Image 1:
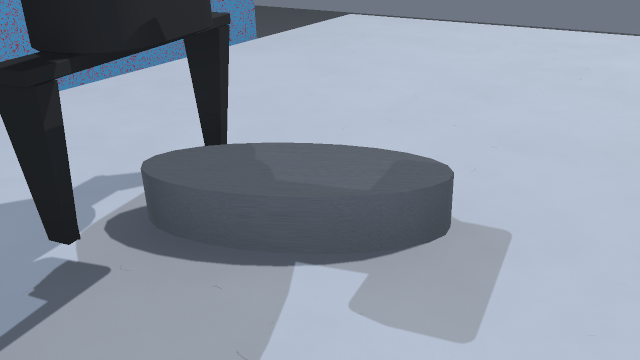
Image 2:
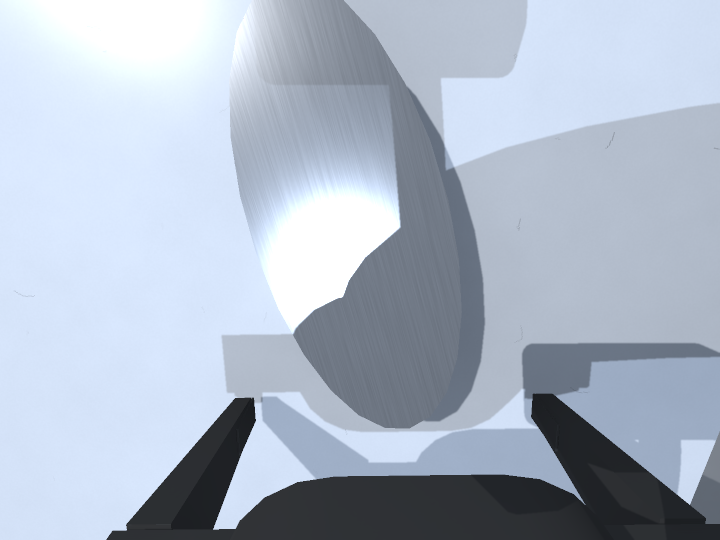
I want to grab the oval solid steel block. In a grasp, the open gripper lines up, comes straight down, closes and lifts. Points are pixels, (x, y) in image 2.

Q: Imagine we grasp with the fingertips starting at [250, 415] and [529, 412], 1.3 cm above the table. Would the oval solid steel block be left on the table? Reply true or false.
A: true
